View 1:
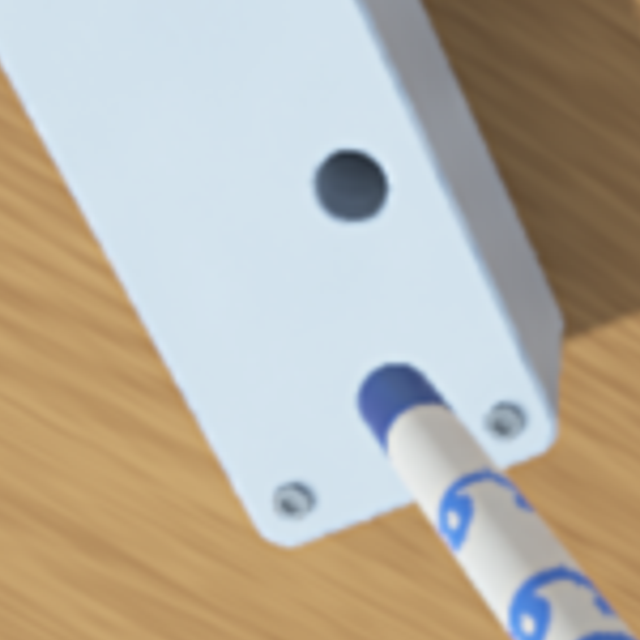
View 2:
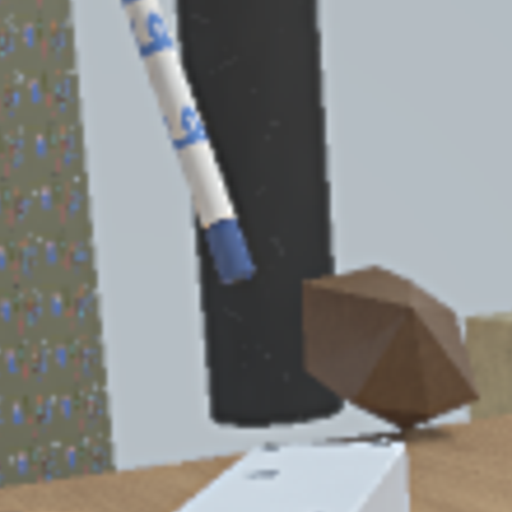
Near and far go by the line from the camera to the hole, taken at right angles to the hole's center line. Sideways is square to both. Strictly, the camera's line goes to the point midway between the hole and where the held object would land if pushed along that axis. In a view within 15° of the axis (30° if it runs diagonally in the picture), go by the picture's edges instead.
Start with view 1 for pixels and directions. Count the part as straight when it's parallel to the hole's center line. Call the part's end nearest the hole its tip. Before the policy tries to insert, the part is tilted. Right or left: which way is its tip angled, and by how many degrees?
Left, 16 degrees
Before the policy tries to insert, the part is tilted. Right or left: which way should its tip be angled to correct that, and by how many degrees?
Right, 16 degrees
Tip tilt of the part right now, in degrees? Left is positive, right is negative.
+16°
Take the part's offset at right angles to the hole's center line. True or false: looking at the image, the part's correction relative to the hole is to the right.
False
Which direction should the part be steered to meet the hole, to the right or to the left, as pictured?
It should be steered to the left.
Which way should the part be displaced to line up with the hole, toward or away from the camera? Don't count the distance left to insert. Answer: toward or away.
toward
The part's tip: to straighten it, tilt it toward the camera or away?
Toward, by 7°.
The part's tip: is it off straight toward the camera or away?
Away, by 7°.
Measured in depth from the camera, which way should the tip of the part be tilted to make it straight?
Toward the camera
